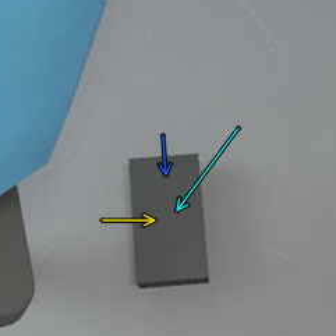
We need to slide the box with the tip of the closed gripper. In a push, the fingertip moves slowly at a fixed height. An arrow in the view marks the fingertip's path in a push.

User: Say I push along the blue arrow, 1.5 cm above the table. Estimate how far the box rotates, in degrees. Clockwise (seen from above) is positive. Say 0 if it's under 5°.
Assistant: 0
